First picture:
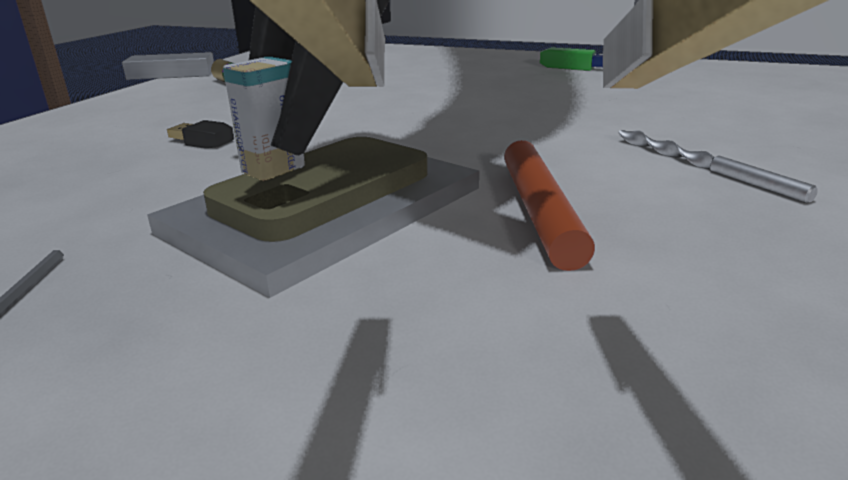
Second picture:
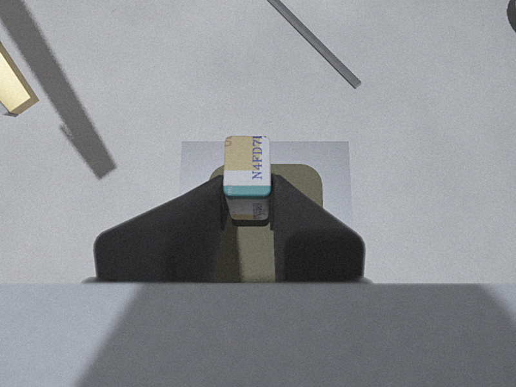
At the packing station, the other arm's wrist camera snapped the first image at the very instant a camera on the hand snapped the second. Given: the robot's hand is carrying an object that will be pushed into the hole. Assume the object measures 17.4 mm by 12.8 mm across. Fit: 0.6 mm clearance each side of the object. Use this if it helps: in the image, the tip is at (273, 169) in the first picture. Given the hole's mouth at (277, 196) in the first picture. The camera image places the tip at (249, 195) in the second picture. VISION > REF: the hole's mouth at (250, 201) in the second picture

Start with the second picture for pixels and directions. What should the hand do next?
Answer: It's lined up and straight, so slide it straight in.
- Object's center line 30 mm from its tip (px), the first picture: (259, 74)
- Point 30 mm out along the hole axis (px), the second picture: (247, 178)
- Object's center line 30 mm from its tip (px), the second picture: (247, 168)
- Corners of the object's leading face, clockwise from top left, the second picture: (231, 171), (268, 171), (268, 220), (230, 219)
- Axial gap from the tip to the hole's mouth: 9.5 mm
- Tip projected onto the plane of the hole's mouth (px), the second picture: (250, 201)
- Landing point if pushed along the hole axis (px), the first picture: (277, 196)
